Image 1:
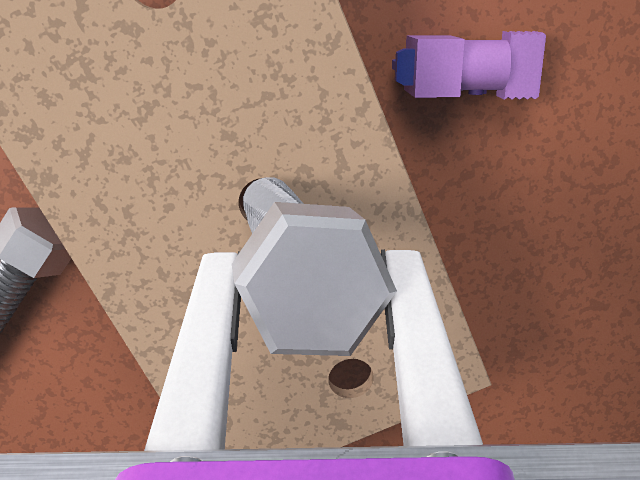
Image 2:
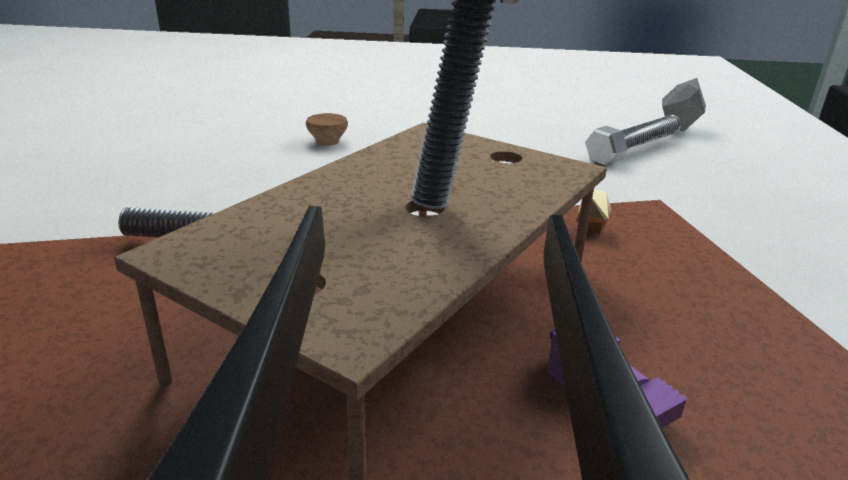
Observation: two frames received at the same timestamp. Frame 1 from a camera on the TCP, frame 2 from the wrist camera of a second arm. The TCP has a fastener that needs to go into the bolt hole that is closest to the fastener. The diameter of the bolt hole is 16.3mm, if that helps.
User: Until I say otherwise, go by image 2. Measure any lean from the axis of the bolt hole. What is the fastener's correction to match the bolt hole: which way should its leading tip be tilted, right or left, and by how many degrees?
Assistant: Right, 9.6 degrees

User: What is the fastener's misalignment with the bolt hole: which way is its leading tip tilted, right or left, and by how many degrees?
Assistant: Left, 9.6 degrees

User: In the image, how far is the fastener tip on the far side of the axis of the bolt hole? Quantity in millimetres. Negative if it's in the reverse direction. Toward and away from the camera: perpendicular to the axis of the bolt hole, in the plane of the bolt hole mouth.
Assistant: -0.3

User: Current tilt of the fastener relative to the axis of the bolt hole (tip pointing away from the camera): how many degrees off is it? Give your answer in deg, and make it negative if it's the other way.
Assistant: -0.6

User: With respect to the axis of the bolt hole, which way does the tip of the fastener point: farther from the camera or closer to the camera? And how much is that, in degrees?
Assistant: 0.6° closer
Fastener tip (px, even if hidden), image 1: (267, 201)
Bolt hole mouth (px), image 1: (264, 202)
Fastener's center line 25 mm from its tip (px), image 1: (276, 215)
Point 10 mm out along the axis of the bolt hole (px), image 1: (264, 212)
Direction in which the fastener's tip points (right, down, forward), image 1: [-0.16, -0.21, 0.96]
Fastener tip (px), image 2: (429, 201)
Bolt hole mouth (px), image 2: (424, 207)
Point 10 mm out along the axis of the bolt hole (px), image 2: (425, 185)
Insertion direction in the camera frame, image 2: [-0.03, 0.88, 0.48]
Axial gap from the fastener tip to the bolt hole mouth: 3.1 mm
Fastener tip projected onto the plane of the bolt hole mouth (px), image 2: (429, 207)
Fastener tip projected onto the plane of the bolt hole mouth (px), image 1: (267, 198)
